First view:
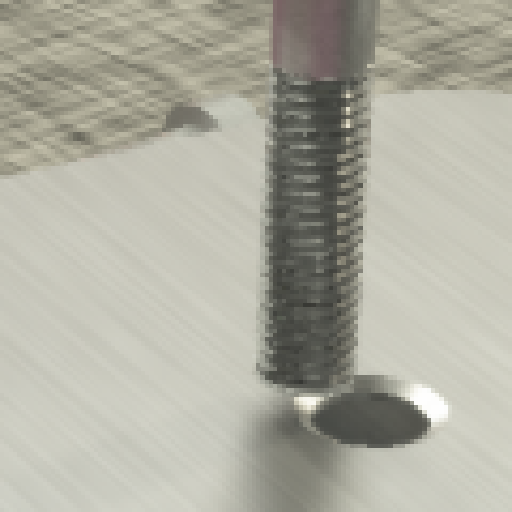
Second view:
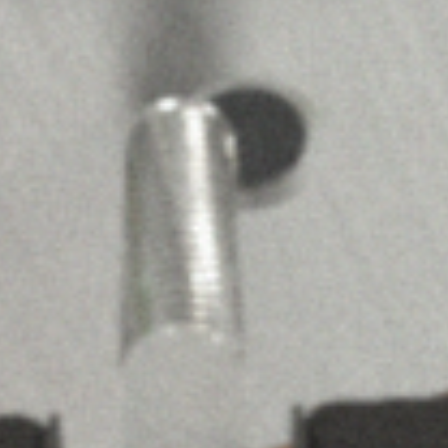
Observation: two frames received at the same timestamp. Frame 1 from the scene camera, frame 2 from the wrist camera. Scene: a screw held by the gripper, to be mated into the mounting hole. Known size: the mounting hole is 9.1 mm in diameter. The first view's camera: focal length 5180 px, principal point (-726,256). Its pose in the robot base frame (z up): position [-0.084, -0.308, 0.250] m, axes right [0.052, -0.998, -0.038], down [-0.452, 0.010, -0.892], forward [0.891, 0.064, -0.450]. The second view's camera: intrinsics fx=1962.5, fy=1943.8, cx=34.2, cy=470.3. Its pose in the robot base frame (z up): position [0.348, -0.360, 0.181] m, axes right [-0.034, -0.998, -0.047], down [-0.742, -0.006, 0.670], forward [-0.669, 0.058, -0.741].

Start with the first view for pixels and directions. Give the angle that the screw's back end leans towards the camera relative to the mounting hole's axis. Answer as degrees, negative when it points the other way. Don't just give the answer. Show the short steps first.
Tip at (303,375)
20 mm back along its center line: (317,140)
If it were straight, that would be at (317,140)
The difference has a component of 0.0 px further from the camera
At about 5.72 px/mm, that's 0.0 / 5.72 = 0.0 mm
Its back end leans asin(0.0 / 20) = 0° that way
=> 0
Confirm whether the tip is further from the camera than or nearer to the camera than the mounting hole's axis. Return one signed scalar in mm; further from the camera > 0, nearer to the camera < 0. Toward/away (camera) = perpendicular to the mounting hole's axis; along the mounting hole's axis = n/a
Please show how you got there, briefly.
The first view: tip at (303,375), mounting hole at (370,410)
The second view: tip at (178,143), mounting hole at (246,145)
Let g be the gap along the axis, d the offset away from the first view's camera, and s the offset to the right in the first view
s ≈ -5.2 mm
In the first view it looks 2.4 mm out along the axis: 0.88 g + 0.47 d = 2.4
In the second view it looks -0.5 mm out along the axis: 0.54 g - 0.82 d + 0.2 s = -0.5
Solving: g = 2.3 mm, d = 0.8 mm
=> 0.8
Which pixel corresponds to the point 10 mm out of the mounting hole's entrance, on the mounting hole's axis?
(378,294)
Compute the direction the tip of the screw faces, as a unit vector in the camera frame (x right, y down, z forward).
[0.04, 0.89, 0.45]
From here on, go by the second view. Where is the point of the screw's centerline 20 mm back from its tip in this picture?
(181,310)
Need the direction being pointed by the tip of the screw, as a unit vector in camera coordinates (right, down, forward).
[0.05, -0.67, 0.74]
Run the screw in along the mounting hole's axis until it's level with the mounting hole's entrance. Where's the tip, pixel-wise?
(178,126)
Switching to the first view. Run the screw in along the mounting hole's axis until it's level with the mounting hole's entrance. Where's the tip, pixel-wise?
(302,400)
